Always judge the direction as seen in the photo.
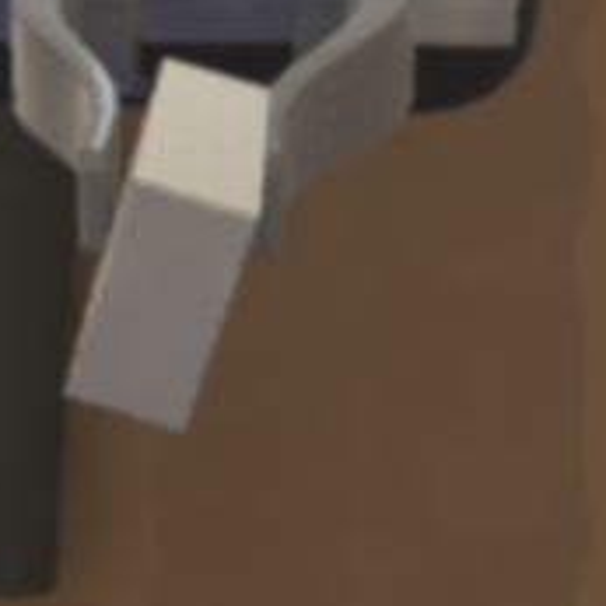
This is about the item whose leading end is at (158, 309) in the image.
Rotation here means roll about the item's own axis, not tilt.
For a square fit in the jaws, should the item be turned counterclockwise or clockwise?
Counterclockwise
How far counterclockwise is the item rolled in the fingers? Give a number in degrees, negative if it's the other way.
-17
